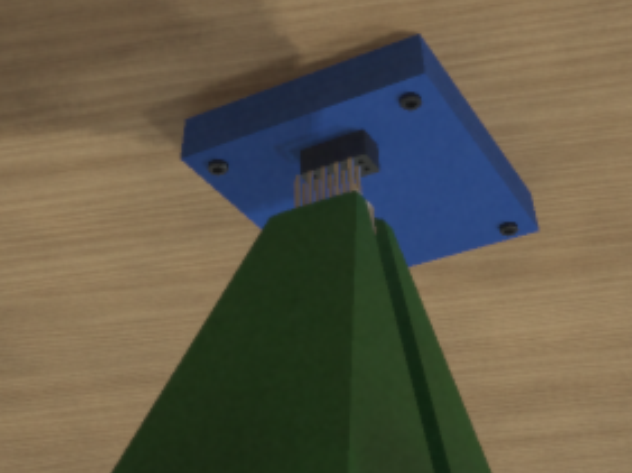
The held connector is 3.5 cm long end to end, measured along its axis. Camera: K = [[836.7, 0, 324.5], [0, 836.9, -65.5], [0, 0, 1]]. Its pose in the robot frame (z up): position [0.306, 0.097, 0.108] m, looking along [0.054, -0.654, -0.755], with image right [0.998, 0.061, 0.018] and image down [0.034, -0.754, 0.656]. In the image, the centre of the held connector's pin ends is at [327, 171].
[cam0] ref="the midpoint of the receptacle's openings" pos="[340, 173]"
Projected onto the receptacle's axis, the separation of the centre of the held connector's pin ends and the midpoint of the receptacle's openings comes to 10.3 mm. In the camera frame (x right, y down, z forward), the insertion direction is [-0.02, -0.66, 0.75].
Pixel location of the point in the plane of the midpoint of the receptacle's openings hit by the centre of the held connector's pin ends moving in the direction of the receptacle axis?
[326, 122]
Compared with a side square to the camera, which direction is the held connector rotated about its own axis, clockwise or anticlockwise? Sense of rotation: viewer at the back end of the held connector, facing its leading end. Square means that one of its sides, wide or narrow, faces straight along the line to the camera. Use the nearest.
anticlockwise
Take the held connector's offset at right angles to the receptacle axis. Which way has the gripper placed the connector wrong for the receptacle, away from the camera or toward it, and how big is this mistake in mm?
Toward the camera, 16.3 mm.
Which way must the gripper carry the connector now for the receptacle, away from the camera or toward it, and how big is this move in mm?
Away from the camera, 16.3 mm.
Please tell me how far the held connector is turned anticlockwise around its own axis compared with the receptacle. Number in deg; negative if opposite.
0
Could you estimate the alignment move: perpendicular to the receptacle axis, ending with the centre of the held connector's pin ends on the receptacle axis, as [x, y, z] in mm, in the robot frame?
[3.6, -16.1, 0.0]
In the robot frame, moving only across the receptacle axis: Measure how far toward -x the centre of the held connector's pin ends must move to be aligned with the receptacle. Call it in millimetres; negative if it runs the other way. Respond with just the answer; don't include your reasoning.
-3.6
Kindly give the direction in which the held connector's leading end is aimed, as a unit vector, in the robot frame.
[0.01, -0.02, -1.00]
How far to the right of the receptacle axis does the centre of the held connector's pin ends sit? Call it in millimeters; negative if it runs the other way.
-2.2
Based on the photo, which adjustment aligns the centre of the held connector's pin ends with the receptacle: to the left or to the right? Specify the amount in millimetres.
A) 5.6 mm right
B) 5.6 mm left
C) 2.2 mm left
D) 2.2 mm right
D
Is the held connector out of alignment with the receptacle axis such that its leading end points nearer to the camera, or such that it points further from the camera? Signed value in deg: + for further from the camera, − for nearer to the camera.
+1
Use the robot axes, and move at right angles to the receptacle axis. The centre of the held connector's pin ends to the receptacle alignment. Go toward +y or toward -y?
-y
